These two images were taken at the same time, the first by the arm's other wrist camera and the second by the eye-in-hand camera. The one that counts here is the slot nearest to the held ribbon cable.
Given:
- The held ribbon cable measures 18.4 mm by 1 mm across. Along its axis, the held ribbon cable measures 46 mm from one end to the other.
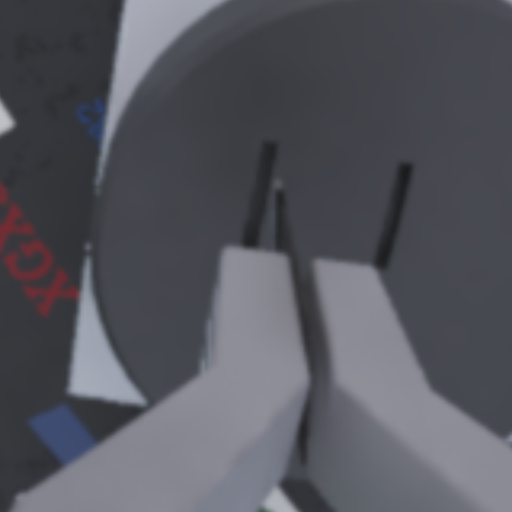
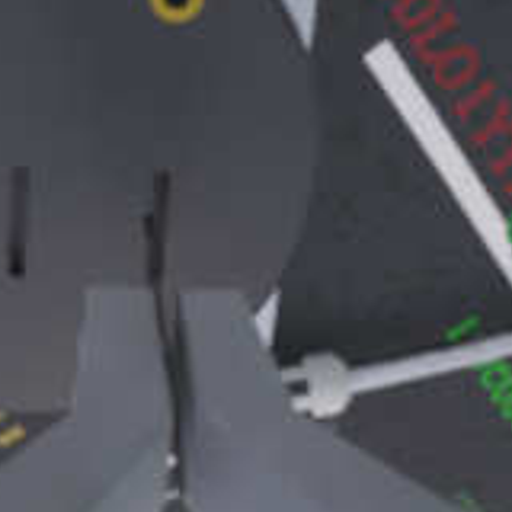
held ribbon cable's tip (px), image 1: (275, 235)
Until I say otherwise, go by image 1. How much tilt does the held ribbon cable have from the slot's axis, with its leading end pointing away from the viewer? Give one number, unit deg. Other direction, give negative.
2
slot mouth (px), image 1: (259, 199)
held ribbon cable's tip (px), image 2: (150, 255)
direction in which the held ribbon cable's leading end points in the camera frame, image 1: [-0.06, -0.21, 0.98]
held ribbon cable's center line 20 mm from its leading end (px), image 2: (160, 326)
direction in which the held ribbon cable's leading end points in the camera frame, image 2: [-0.05, -0.31, 0.95]
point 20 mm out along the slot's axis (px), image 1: (267, 254)
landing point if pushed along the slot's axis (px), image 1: (270, 206)
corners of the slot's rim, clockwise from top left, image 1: (263, 142), (277, 144), (255, 253), (241, 251)
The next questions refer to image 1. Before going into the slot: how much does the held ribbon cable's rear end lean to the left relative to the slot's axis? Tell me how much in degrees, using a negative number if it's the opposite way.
-1
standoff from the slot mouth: 11.1 mm
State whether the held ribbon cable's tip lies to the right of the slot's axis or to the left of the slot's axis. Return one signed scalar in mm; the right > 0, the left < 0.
1.6
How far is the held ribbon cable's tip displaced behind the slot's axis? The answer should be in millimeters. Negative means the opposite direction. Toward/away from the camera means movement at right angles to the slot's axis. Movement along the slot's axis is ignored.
1.5
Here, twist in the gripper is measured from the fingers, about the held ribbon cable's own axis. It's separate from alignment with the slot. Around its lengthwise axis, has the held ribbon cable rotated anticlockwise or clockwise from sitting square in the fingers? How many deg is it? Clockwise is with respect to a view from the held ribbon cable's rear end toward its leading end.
9° anticlockwise
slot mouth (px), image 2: (157, 229)
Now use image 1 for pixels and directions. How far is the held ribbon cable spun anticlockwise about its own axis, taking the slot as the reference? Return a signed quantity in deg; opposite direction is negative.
9
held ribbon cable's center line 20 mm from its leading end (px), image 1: (286, 294)
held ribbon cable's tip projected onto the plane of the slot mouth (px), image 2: (145, 223)
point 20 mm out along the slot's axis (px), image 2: (168, 289)
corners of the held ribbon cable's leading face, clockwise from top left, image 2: (142, 202), (148, 201), (158, 305), (152, 305)
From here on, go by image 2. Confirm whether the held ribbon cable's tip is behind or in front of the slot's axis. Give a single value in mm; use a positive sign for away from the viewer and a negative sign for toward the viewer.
-1.4
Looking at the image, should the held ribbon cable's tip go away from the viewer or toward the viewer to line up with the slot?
away
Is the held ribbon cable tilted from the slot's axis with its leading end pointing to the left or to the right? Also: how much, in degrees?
0°
